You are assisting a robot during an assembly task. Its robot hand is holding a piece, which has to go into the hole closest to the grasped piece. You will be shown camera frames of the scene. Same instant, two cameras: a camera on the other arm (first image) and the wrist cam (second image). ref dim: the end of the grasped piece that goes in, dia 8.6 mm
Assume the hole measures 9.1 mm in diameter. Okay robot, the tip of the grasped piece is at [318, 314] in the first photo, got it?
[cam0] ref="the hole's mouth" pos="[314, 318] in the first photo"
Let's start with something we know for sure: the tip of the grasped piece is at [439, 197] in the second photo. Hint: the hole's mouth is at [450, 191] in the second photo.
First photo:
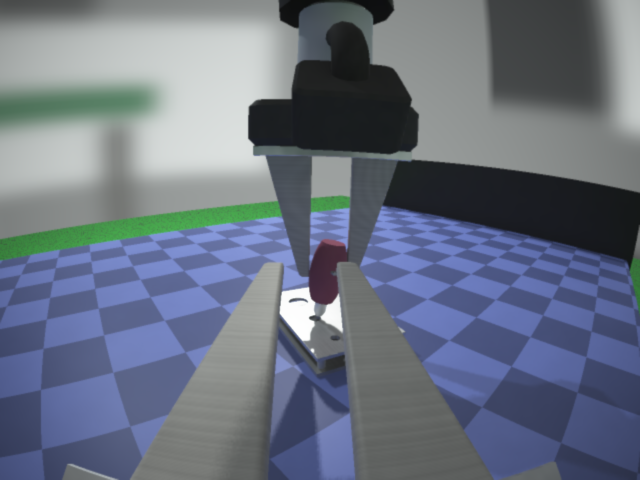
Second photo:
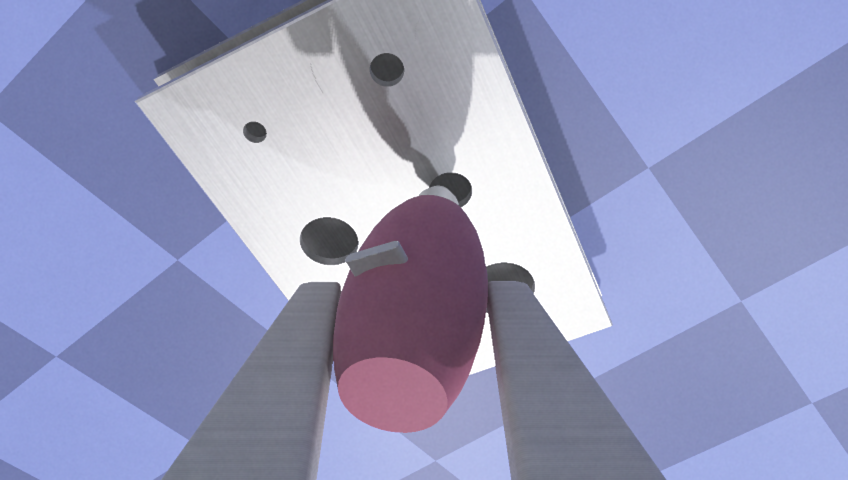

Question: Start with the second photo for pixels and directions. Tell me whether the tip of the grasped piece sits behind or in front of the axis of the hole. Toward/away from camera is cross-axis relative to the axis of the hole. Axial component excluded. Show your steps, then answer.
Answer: The second photo: tip at [439, 197], hole at [450, 191]
The first photo: tip at [318, 314], hole at [314, 318]
Let g be the gap along the axis, d the offset away from the second photo's camera, and s the offset to the right in the second photo
s ≈ -2.4 mm
In the second photo it looks 0.8 mm out along the axis: 0.51 g + 0.86 d + 0.02 s = 0.8
In the first photo it looks 2.4 mm out along the axis: 0.88 g + 0.48 d - 0.06 s = 2.4
Solving: g = 3.0 mm, d = -0.8 mm
Answer: In front
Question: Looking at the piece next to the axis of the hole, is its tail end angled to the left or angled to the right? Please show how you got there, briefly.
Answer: Tip at [439, 197]
50 mm back along its center line: [394, 387]
If it were straight, that would be at [452, 383]
The difference has a component of 58.2 px to the left
At about 7.19 px/mm, that's 58.2 / 7.19 = 8.1 mm
Its tail end leans asin(8.1 / 50) = 9° that way, so its tip points to the right
Answer: Left
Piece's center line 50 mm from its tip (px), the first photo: [333, 245]
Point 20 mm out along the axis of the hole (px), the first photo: [315, 291]
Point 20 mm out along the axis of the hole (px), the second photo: [456, 248]
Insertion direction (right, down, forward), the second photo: [-0.02, -0.57, 0.82]
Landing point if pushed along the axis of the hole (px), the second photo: [438, 189]
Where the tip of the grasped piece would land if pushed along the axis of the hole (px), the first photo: [318, 318]
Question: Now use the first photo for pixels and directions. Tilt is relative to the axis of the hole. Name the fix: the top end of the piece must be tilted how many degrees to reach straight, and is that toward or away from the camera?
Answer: 2 degrees toward the camera
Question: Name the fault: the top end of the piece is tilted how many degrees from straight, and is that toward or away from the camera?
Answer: 2 degrees away from the camera
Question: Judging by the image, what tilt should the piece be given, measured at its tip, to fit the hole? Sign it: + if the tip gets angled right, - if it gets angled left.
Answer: 9°
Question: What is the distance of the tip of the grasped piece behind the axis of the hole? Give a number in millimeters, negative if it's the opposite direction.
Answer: -0.4
